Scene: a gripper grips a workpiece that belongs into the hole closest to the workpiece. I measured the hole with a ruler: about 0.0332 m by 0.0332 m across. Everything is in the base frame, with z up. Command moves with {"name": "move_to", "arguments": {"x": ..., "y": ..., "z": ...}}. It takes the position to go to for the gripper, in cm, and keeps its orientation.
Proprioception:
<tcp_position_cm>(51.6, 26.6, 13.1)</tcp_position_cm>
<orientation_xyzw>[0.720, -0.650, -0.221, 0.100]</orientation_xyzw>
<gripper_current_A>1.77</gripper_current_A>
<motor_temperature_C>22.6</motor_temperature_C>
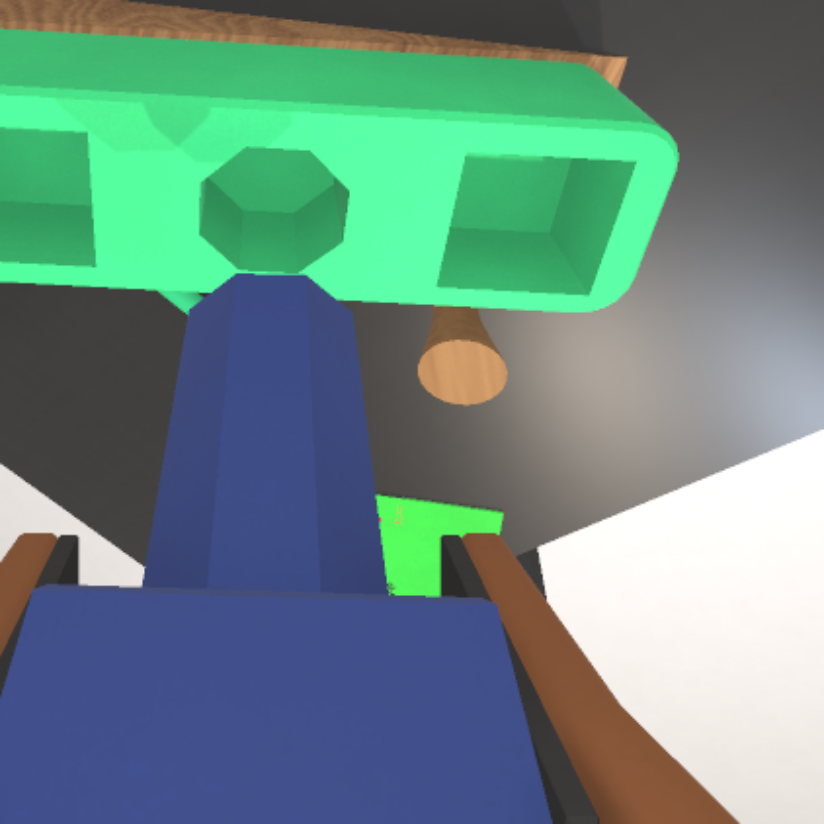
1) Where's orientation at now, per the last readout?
[0.720, -0.650, -0.221, 0.100]
